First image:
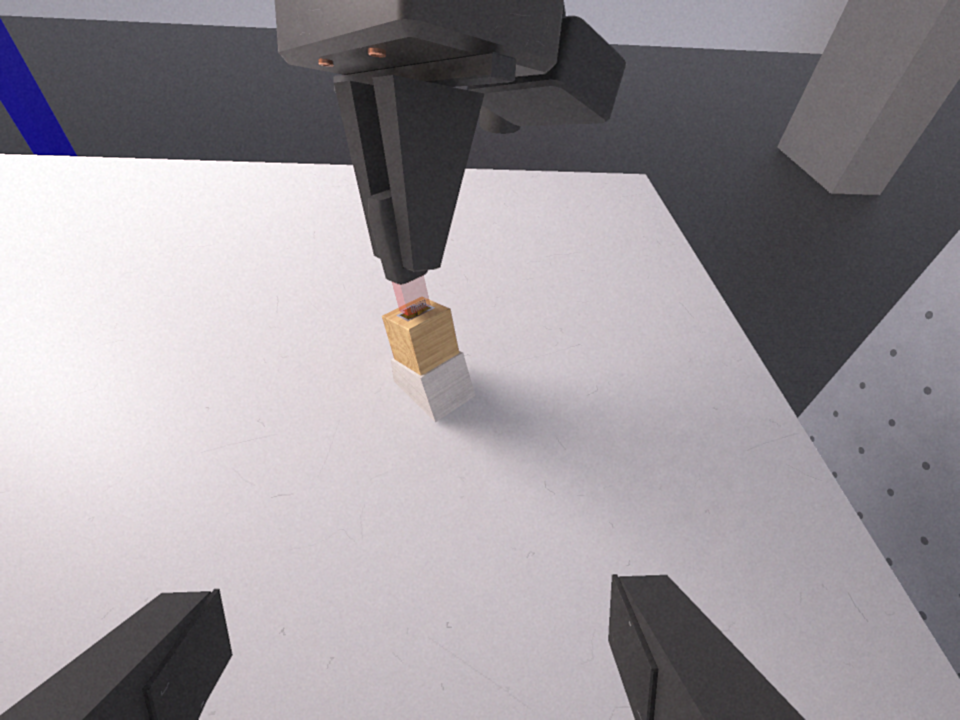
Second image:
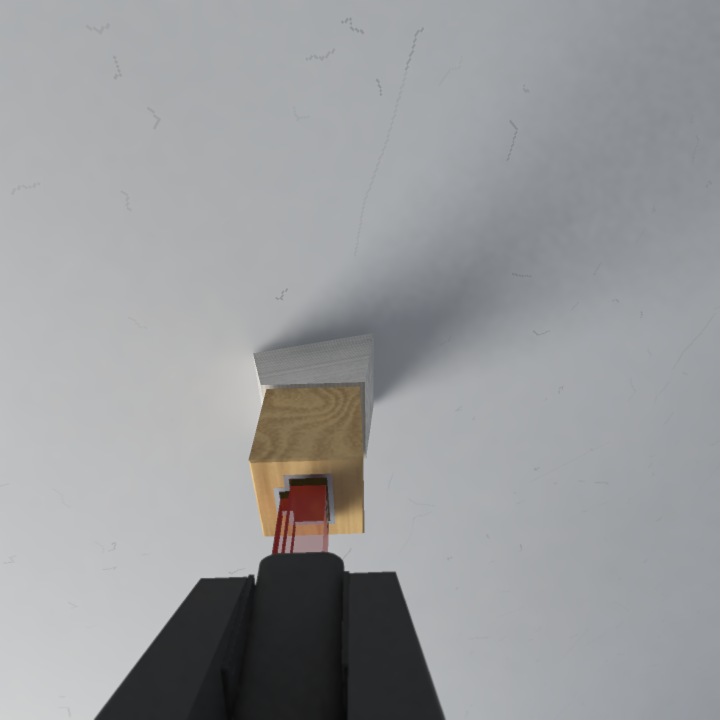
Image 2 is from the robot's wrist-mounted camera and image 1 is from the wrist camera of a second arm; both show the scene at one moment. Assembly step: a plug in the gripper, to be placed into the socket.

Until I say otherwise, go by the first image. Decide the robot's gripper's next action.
It's lined up and straight, so guide it straight in.
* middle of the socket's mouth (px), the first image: (415, 311)
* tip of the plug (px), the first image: (415, 308)
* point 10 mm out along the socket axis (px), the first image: (410, 290)
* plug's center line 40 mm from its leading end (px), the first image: (391, 214)
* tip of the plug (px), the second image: (310, 505)
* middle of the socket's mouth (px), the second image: (310, 500)
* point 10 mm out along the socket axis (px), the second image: (306, 544)
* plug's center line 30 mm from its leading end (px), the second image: (296, 680)
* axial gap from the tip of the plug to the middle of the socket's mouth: 1.5 mm
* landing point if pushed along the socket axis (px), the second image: (310, 499)
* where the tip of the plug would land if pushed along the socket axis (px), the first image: (416, 311)
